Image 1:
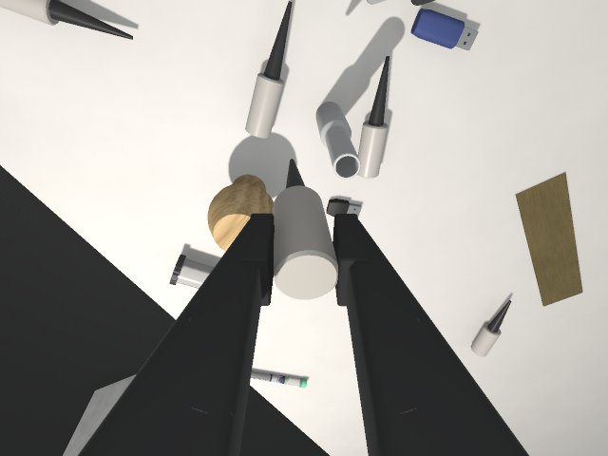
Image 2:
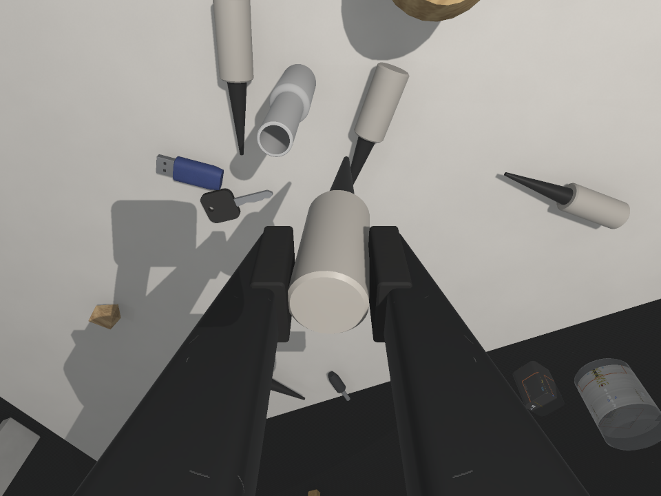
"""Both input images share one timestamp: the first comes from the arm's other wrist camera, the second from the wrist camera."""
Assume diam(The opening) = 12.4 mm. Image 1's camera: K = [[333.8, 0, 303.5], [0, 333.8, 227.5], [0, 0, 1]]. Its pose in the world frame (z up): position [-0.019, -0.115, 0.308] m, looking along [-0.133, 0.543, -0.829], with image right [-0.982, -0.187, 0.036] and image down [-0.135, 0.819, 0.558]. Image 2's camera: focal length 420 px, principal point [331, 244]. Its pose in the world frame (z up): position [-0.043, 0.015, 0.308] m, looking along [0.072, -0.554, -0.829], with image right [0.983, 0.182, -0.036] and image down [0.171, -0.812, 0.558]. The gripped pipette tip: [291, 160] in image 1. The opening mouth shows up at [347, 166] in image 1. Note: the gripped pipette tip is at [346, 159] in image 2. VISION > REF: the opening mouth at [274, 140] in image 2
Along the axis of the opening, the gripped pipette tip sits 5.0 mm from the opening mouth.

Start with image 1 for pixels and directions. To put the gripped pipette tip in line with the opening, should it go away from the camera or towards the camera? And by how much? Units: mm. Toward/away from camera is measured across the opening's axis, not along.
away, 12 mm
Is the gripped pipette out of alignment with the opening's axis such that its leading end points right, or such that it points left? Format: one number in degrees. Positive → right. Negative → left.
-2.5
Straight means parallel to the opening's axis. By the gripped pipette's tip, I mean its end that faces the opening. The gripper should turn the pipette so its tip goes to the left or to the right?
So the tip goes to the right.
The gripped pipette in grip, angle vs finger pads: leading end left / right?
left
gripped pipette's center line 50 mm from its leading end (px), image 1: [298, 211]
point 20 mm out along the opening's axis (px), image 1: [353, 183]
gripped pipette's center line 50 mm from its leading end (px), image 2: [338, 222]
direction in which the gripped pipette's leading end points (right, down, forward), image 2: [0.08, -0.56, 0.83]
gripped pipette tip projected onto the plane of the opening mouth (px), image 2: [346, 154]
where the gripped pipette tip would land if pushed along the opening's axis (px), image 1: [291, 157]
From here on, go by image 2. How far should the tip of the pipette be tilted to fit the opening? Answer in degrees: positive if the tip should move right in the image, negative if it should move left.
-2.5°
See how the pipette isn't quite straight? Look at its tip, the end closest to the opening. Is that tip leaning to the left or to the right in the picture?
Right
